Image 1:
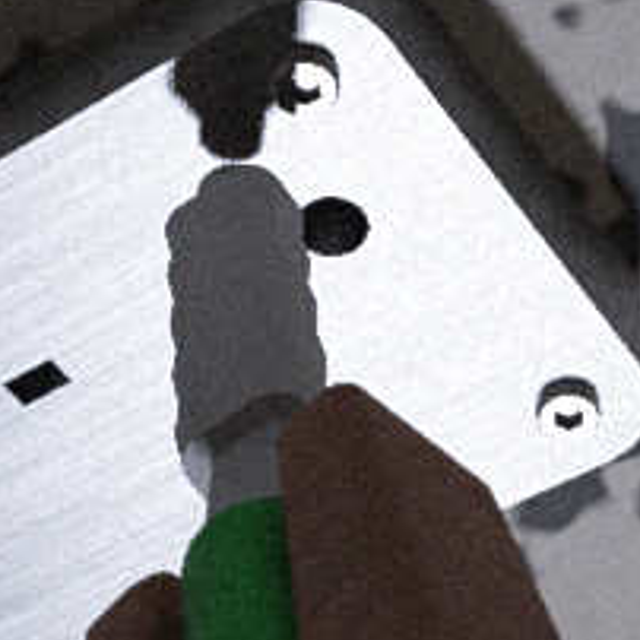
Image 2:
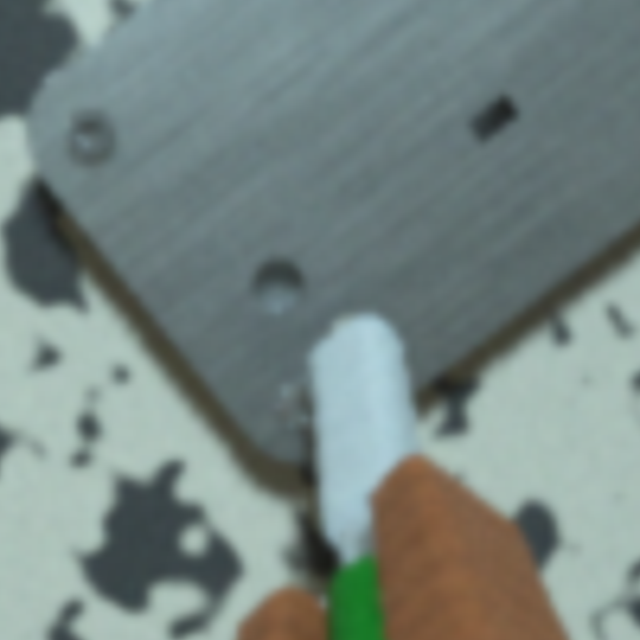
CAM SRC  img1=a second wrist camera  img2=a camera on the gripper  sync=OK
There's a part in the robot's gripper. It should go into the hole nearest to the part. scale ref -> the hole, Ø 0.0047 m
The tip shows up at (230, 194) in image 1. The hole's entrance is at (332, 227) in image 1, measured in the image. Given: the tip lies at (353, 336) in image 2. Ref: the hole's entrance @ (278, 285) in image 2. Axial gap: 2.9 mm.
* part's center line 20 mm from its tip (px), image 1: (246, 343)
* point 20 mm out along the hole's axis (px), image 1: (320, 441)
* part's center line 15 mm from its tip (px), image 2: (363, 412)
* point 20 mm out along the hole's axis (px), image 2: (308, 326)
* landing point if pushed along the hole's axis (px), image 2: (348, 330)
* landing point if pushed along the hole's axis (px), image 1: (233, 167)
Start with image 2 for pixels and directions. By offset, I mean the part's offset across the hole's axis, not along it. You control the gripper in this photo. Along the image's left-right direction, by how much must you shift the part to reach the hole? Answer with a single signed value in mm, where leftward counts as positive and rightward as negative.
+6 mm
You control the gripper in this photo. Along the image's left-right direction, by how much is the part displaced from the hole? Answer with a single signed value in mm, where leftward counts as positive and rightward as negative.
-6 mm
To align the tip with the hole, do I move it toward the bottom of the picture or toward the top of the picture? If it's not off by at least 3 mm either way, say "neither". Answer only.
up
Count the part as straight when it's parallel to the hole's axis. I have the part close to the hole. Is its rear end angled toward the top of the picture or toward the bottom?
Bottom
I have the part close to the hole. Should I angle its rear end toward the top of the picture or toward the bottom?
Top
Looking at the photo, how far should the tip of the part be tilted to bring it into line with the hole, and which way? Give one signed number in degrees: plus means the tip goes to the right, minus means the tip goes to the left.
-6°
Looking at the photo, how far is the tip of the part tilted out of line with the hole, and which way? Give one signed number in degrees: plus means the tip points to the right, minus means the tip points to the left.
6°
